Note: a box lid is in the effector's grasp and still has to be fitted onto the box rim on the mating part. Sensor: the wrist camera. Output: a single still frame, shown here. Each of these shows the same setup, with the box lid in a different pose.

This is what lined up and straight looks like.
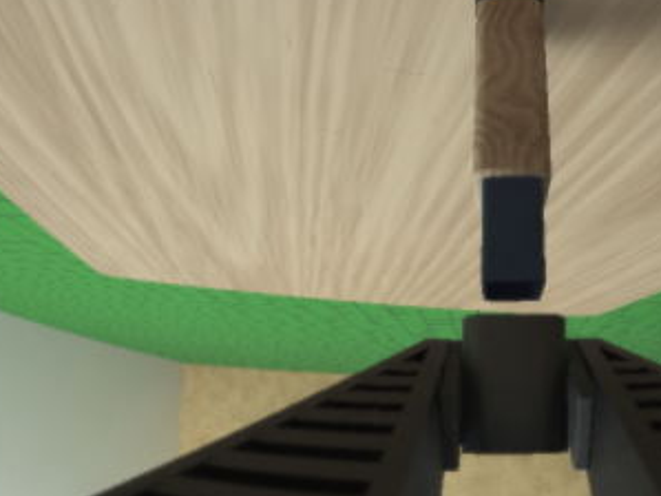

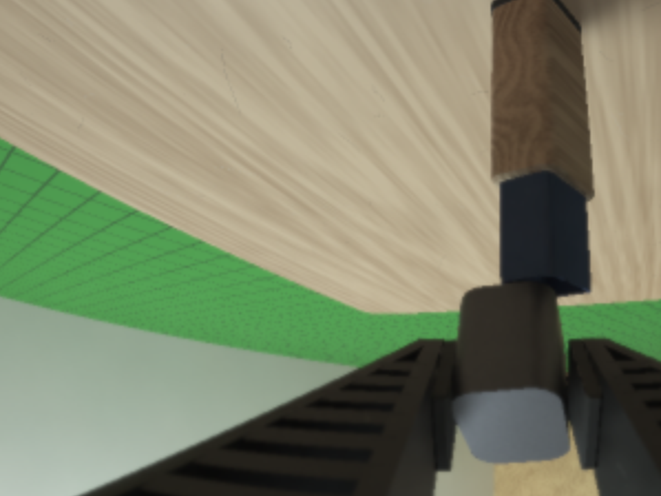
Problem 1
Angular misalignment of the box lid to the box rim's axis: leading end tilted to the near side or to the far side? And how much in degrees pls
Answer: Far side, 31°
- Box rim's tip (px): [547, 287]
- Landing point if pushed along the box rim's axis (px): [514, 293]
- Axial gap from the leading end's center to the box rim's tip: 6.2 mm

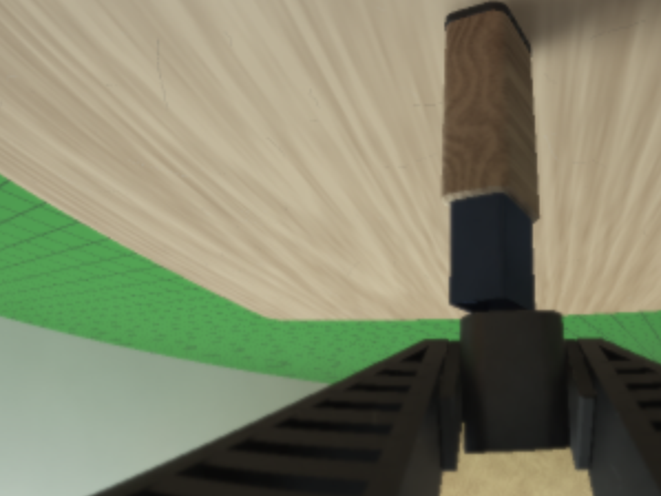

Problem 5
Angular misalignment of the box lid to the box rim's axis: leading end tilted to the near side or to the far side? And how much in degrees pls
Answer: Far side, 1°
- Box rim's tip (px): [494, 309]
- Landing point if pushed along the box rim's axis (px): [509, 308]
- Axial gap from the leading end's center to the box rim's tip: 2.8 mm

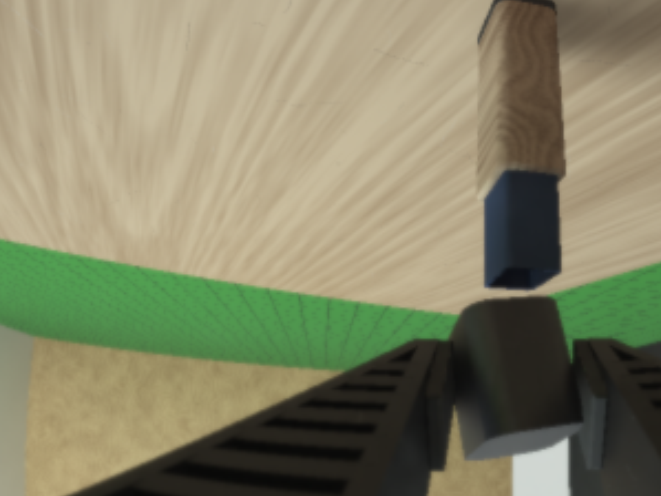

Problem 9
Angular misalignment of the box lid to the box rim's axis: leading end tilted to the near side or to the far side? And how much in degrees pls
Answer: Far side, 12°
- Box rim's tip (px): [520, 279]
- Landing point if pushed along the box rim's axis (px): [498, 274]
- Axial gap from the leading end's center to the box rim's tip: 9.1 mm

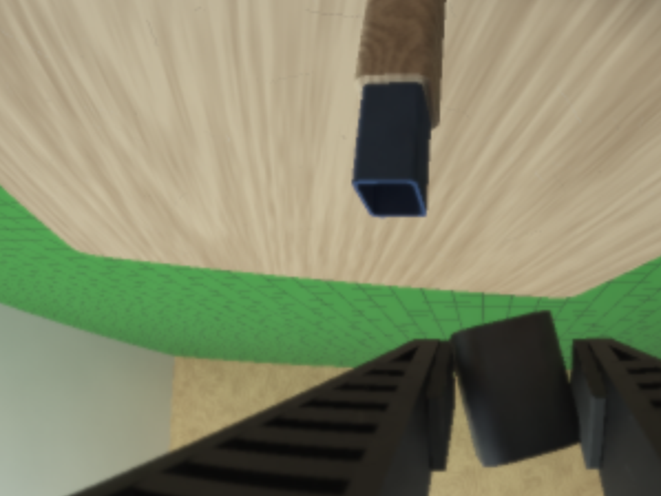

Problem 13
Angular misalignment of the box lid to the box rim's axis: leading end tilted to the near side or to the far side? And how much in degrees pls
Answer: Near side, 3°
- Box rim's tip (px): [391, 200]
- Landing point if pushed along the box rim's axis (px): [495, 216]
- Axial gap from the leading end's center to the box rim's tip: 20.3 mm

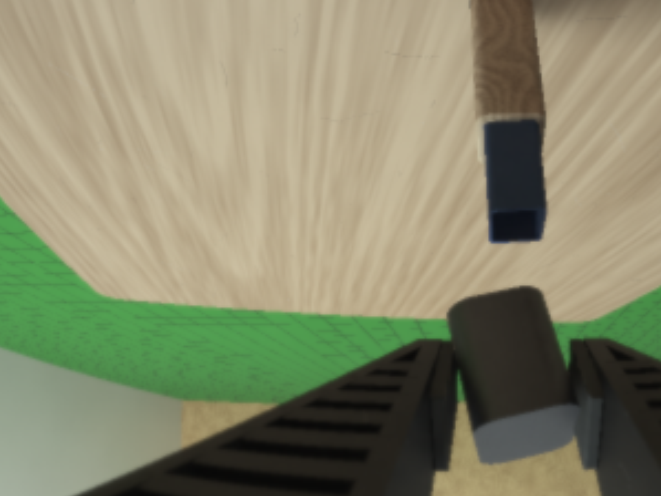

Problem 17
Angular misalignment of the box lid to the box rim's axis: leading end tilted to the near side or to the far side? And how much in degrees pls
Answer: Far side, 17°
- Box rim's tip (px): [516, 226]
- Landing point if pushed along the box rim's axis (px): [491, 228]
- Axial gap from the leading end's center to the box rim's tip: 18.8 mm

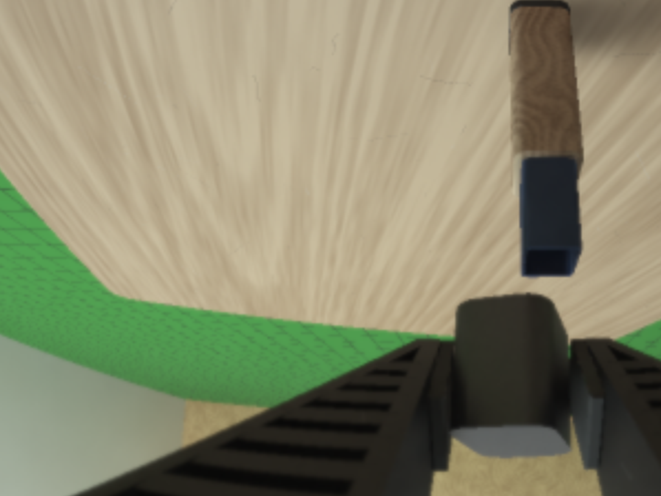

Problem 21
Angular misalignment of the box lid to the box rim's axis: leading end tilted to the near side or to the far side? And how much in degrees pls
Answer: Far side, 10°
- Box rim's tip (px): [550, 263]
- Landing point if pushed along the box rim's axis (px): [514, 255]
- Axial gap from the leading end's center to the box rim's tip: 13.0 mm

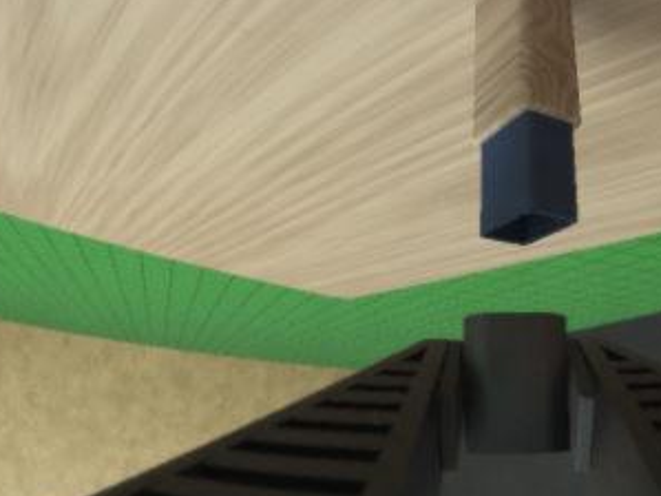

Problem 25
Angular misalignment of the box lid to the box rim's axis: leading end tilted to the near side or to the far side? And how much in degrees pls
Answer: 0°
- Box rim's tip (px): [527, 229]
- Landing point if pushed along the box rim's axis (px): [511, 236]
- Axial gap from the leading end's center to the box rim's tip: 16.1 mm
